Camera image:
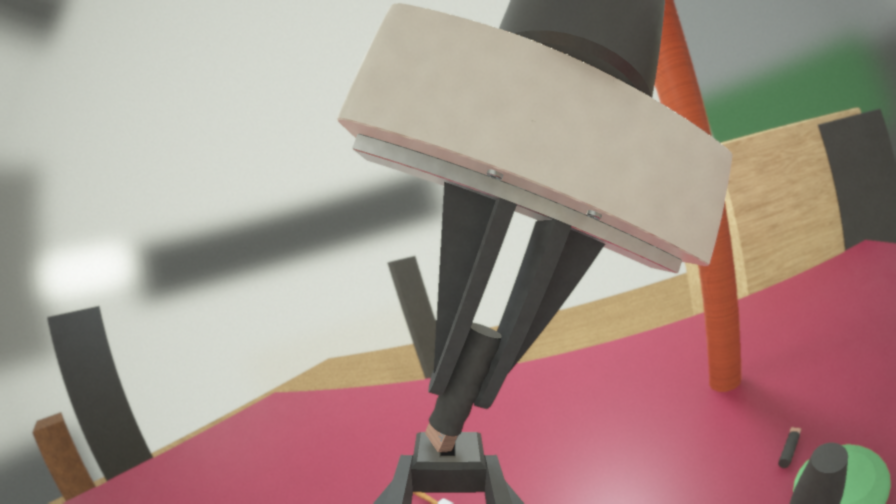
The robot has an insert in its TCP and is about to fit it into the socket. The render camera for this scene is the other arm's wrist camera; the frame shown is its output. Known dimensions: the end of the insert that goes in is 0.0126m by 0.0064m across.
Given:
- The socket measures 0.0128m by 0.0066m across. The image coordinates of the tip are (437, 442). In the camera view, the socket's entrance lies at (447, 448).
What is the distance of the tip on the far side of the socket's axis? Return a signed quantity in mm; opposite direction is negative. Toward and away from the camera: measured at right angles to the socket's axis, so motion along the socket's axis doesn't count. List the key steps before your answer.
Tip at (437, 442), socket at (447, 448)
Gap along the axis ≈ 2.0 mm
Pushed straight in, it lands at (437, 445)
Its miss has a component of 2.3 px away from the camera
Scale that way ≈ 1.4 px/mm
Offset = 2.3 / 1.4 = 1.6 mm
So: +1.6

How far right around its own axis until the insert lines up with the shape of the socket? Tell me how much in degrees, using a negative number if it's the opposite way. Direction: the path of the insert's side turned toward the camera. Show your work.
Across its tip, its midline runs from (431, 442) to (443, 441)
Matched to the socket, that would run from (430, 440) to (444, 444)
So it's rolled about 30° right
So: -30

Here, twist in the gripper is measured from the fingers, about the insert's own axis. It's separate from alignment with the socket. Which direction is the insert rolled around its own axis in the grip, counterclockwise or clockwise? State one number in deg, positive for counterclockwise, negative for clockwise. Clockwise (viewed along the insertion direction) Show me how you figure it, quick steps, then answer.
Across its tip, its midline runs from (431, 442) to (443, 441)
Square in the fingers, that would run from (430, 440) to (444, 444)
So it's rolled about 30° counterclockwise
So: +30

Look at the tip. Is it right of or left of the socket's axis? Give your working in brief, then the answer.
Tip at (437, 442), socket at (447, 448)
Gap along the axis ≈ 2.0 mm
Pushed straight in, it lands at (437, 445)
Its miss has a component of 10.0 px left
Scale that way ≈ 2.42 px/mm
Offset = 10.0 / 2.42 = 4.1 mm
So: Left

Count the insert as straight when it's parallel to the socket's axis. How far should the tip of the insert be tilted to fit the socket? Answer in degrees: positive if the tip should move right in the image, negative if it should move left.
+19°

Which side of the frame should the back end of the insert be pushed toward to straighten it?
Left
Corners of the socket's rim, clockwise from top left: (440, 439), (455, 439), (456, 457), (439, 457)
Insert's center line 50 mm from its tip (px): (481, 337)
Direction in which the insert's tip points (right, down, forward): [-0.33, 0.94, 0.09]
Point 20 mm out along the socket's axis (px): (447, 408)
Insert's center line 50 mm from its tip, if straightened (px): (436, 330)
